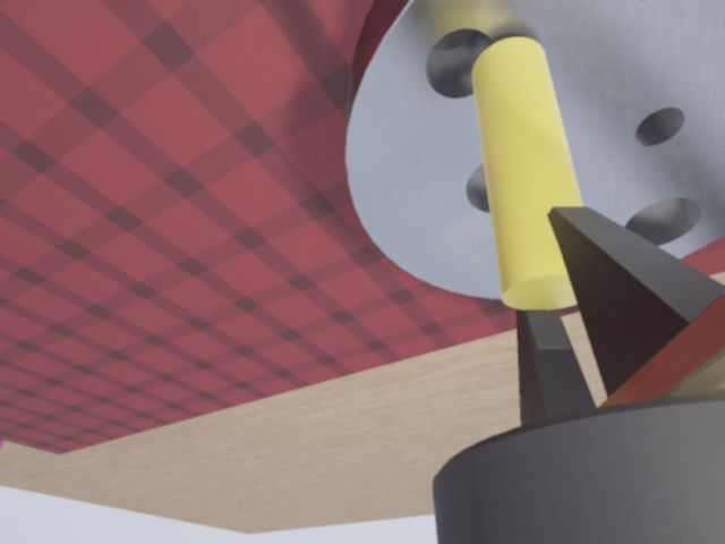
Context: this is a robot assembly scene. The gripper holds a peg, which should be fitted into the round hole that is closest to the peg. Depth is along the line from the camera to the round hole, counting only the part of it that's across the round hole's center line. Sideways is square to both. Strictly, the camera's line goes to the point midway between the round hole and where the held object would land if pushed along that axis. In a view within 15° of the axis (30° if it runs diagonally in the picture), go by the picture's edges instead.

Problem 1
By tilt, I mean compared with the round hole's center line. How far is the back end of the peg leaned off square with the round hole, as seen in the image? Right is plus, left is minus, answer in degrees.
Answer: -7.0°
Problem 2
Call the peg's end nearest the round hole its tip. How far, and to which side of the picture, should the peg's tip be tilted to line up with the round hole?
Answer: 7.0° to the left
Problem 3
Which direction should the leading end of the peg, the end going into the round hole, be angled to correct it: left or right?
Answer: left
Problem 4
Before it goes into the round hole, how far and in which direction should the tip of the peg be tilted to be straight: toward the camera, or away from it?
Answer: 11.2° away from the camera
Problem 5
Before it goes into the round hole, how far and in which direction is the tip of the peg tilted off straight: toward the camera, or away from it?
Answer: 11.2° toward the camera
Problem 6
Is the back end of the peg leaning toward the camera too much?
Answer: No
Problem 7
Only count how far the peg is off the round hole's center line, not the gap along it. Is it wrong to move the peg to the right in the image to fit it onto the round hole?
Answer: Yes
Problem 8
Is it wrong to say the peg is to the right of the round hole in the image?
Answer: No
